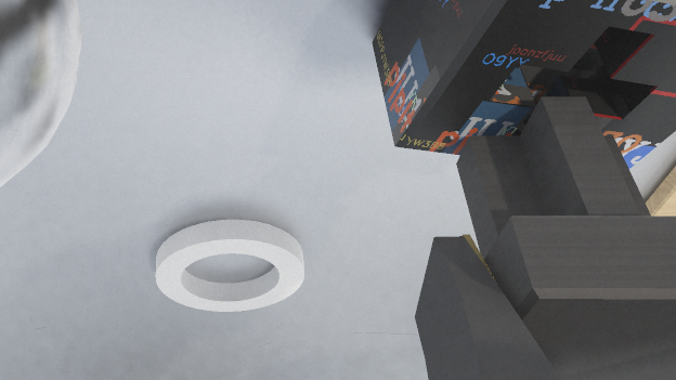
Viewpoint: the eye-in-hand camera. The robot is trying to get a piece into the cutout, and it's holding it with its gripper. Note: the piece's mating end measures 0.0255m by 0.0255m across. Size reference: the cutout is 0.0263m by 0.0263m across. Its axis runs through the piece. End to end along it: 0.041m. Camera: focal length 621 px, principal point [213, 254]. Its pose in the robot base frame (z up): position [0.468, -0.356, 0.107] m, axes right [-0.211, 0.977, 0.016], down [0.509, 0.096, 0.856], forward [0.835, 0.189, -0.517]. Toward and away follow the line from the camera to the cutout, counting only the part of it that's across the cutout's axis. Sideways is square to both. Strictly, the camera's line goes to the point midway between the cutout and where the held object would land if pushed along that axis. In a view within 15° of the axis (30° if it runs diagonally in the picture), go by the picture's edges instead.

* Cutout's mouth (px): [573, 93]
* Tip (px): [532, 150]
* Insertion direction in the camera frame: [-0.02, -0.86, 0.52]
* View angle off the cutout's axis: 51.9°
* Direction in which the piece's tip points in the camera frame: [0.02, -0.83, 0.56]
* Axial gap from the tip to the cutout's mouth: 2 mm
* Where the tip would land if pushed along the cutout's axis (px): [528, 141]
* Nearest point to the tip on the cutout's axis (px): [577, 103]
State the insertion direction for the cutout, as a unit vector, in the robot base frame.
[0.00, 0.00, -1.00]
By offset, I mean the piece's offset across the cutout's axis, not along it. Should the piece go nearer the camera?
Yes
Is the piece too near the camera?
No
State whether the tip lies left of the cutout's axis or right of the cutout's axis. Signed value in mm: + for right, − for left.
-9
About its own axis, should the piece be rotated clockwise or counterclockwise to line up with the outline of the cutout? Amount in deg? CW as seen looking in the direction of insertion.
12.5° clockwise
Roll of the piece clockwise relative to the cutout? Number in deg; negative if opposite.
-12.5
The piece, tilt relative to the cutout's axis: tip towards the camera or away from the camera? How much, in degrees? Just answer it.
3.4° away
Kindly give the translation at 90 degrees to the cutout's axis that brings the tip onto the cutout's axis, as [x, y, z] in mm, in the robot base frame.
[-12.1, -0.3, 0.0]
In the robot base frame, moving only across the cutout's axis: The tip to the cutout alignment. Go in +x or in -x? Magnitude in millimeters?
12 mm -x
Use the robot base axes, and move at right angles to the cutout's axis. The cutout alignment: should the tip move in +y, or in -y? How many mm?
0 mm
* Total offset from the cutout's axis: 12 mm
